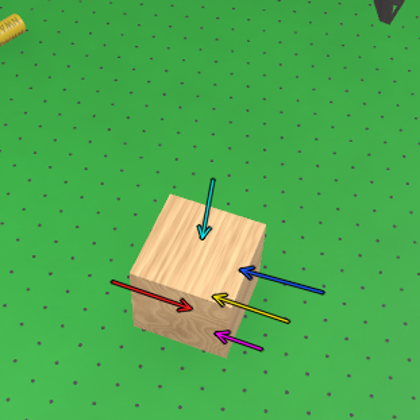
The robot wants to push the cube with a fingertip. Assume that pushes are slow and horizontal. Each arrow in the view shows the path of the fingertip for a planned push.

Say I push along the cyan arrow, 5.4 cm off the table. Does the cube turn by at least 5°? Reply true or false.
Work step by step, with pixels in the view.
The push goes from (213, 179) to (202, 237).
In the view, it goes mostly down.
The center of mass is at (198, 276). Projected to the push's height, it's at (199, 254).
The push's line passes through the center of mass.
Pushing down, through the center of mass, slides it with almost no turn.
Answer: false
